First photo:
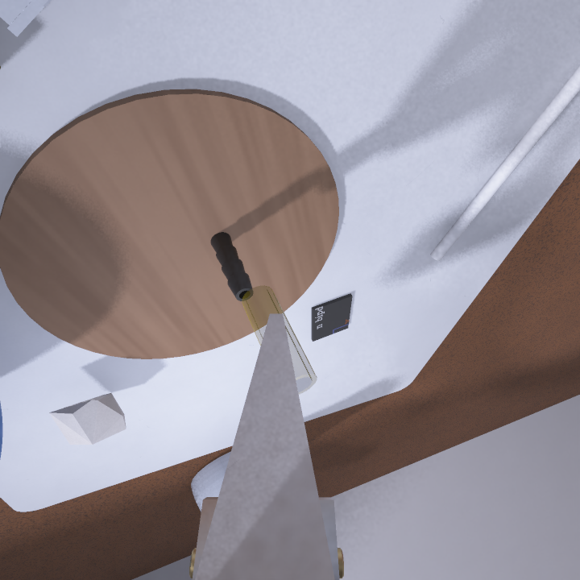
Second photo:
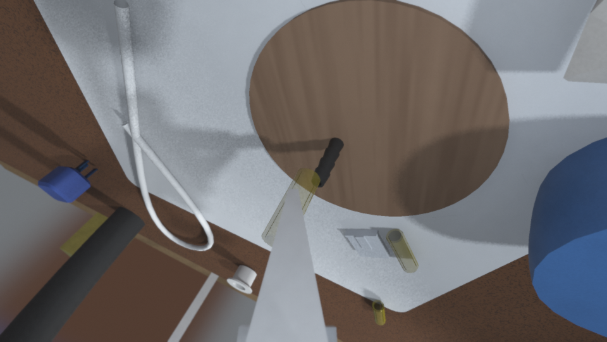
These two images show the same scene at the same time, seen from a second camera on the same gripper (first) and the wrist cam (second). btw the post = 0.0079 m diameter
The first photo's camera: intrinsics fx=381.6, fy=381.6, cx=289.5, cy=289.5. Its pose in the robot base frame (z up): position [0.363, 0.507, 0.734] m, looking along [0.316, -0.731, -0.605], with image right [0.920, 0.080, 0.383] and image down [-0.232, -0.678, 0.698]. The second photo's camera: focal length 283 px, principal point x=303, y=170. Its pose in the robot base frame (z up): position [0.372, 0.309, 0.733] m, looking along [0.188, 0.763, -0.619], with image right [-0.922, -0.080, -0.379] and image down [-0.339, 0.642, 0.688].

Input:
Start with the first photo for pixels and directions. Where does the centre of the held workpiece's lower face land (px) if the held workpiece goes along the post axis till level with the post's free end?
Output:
x=257, y=296
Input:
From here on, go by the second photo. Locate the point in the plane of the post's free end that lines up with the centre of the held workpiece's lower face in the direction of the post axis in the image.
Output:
x=309, y=176
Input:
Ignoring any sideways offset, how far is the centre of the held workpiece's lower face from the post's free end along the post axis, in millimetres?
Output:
0.1 mm
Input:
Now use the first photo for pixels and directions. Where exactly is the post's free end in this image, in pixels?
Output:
x=244, y=294
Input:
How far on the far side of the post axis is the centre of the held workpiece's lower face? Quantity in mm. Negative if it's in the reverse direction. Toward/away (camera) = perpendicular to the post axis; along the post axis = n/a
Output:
3.7
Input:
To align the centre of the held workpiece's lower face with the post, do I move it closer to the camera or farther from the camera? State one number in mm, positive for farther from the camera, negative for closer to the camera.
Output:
-3.7
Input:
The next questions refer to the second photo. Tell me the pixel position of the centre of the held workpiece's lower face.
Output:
x=308, y=176
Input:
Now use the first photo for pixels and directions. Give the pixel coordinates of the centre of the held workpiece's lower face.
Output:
x=257, y=296
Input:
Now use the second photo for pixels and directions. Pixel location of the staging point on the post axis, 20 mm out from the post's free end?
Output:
x=300, y=217
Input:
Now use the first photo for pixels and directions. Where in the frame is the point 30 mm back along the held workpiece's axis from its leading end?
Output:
x=291, y=369
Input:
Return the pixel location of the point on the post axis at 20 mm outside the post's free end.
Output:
x=265, y=341
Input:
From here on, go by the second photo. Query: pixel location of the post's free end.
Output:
x=317, y=183
